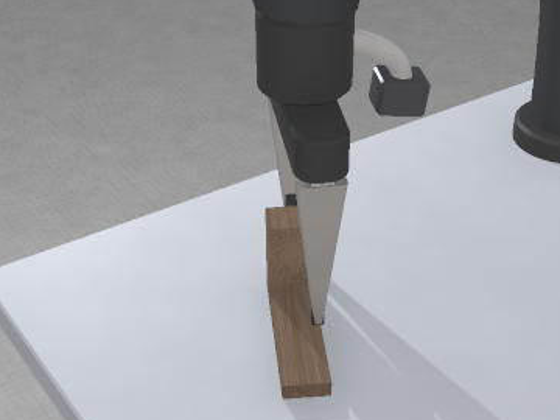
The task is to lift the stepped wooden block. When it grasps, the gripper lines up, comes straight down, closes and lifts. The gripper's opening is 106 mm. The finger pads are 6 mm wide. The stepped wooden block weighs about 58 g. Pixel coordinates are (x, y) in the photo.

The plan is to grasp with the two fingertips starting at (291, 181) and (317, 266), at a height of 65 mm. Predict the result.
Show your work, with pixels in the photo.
Way in: clear.
The fingers overlap it by 4 mm from their tips.
Width at the pads: 26 mm
Once gripped, the pads press on it head-on.
Weight: about 58 g
Center of mass: (293, 288), 25 mm horizontally from the middle of where it's gripped
The pads can hold that.
Answer: It's held firmly, and lifts cleanly.
